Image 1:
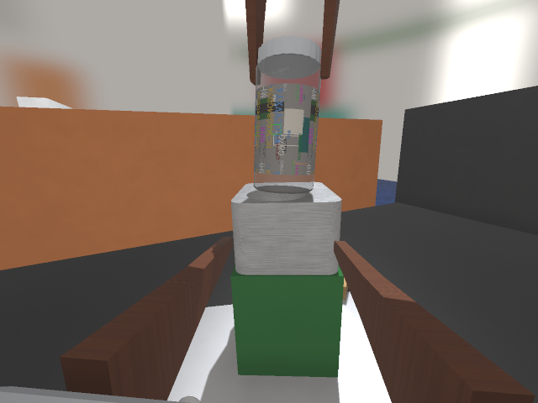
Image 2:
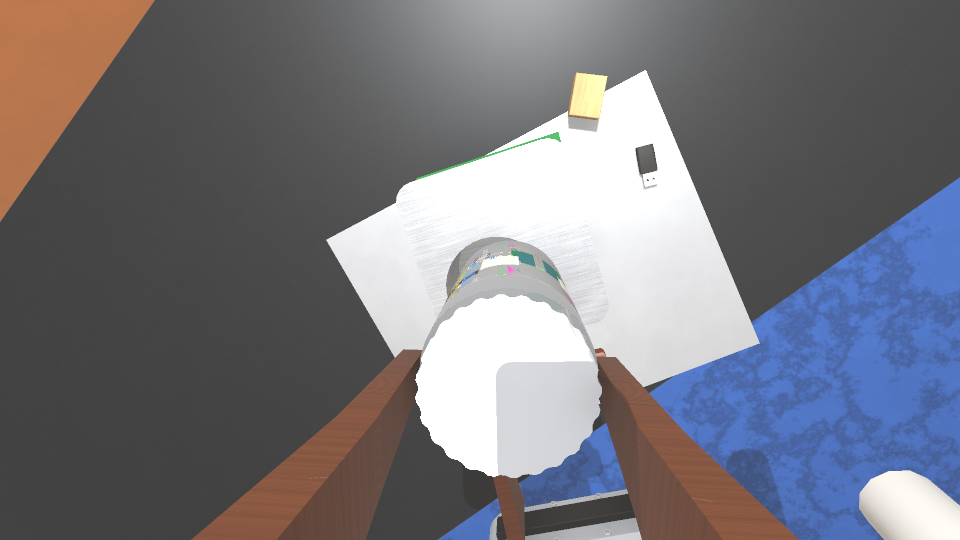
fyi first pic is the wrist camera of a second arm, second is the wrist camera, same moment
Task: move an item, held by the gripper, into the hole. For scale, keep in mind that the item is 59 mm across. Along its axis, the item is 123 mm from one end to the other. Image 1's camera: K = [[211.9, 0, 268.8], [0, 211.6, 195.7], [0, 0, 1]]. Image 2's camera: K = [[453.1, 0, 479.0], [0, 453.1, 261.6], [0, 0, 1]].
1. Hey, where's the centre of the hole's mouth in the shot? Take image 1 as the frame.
(276, 193)

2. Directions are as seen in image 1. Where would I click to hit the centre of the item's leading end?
(283, 189)

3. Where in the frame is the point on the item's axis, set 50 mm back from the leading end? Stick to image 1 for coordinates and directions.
(285, 137)

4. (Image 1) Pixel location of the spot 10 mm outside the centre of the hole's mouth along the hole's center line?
(276, 184)

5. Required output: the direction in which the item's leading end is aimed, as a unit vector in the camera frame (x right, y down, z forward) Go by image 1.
[-0.03, 0.98, 0.18]

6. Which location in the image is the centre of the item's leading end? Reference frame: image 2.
(509, 291)

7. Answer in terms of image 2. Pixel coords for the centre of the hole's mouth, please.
(497, 287)

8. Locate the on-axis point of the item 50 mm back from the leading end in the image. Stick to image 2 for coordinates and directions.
(508, 319)

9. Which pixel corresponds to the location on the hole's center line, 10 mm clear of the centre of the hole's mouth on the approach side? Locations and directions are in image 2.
(496, 293)

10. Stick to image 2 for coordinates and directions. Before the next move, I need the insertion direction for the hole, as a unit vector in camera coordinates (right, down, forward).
[0.11, -0.25, 0.96]

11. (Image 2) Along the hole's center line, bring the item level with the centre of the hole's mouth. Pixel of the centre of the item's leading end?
(510, 288)

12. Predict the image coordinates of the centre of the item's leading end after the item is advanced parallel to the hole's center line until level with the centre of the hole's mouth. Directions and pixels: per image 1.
(283, 194)

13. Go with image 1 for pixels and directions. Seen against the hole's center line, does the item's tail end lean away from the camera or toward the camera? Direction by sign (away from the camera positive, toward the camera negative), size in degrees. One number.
+3

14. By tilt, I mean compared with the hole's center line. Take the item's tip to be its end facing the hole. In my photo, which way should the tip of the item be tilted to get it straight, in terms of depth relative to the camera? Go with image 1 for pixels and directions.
Away from the camera

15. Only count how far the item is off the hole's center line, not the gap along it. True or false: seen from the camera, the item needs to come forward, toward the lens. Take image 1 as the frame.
False

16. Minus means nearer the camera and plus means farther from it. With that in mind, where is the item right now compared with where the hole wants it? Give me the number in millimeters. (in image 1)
-2.3 mm

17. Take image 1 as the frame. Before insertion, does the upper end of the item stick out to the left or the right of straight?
right
